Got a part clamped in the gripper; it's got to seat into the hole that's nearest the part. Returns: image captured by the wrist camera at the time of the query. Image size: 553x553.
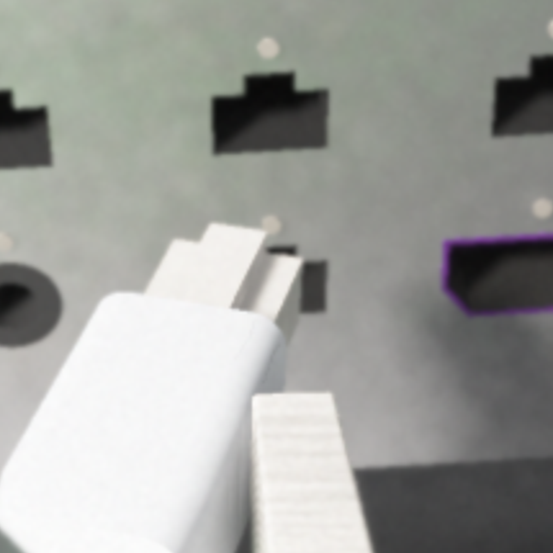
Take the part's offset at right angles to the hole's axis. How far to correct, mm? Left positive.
-5 mm
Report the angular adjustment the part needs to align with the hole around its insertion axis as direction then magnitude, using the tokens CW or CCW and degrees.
CCW 3
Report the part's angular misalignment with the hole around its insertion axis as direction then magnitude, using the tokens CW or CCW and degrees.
CW 3
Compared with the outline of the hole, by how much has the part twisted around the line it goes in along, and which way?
Clockwise, 3°.
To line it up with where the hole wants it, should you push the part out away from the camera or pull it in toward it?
Push out
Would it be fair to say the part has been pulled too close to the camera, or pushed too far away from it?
pulled
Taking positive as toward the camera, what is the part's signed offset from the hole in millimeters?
+4 mm
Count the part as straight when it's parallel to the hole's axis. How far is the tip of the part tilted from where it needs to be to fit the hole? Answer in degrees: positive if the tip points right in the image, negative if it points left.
+18°
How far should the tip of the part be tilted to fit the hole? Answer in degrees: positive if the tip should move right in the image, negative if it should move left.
-18°
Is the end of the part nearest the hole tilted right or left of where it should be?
right
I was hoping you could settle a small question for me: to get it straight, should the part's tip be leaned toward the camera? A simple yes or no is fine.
Yes
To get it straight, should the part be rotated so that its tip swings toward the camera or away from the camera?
Toward the camera
